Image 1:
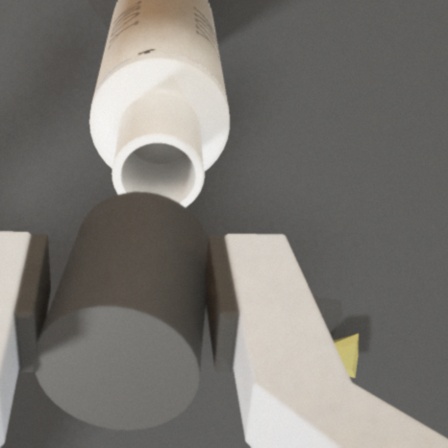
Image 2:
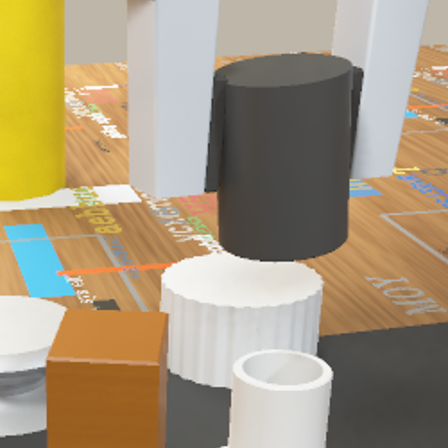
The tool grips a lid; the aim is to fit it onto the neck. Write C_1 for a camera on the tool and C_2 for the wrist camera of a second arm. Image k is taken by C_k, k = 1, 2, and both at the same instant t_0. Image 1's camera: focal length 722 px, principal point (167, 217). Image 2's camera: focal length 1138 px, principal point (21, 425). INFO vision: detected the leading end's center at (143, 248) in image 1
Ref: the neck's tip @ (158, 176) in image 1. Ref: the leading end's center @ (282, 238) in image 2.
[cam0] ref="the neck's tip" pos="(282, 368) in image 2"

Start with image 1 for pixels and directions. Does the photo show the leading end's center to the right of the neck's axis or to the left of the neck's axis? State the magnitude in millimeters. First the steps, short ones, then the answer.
Leading end at (143, 248), neck at (158, 176)
Gap along the axis ≈ 22.7 mm
Pushed straight on, it lands at (147, 175)
Its miss has a component of 10.5 px to the left
Scale that way ≈ 5.67 px/mm
Offset = 10.5 / 5.67 = 1.9 mm
So: Left, 1.9 mm
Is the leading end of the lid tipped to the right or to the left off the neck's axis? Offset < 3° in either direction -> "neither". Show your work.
Leading end at (143, 248)
20 mm back along its center line: (123, 336)
If it were straight, that would be at (138, 337)
The difference has a component of 14.8 px to the left
At about 7.93 px/mm, that's 14.8 / 7.93 = 1.9 mm
Its back end leans asin(1.9 / 20) = 5° that way, so its leading end points to the right
So: Right
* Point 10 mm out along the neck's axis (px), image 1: (157, 205)
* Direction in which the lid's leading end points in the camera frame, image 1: [0.10, -0.53, 0.84]
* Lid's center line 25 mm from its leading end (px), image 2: (281, 78)
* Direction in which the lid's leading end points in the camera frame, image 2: [0.12, 0.87, 0.49]
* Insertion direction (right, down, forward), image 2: [0.03, 0.89, 0.46]
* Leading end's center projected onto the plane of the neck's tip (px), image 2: (272, 370)
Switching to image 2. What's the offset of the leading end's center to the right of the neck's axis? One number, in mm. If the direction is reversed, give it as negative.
-1.6
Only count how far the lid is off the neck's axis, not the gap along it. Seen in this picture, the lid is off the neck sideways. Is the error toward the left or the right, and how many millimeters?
Toward the left, 1.6 mm
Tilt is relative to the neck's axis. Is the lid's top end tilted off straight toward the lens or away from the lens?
Toward the lens, 3 degrees.
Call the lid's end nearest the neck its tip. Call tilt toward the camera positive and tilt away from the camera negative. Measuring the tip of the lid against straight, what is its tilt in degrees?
-3°
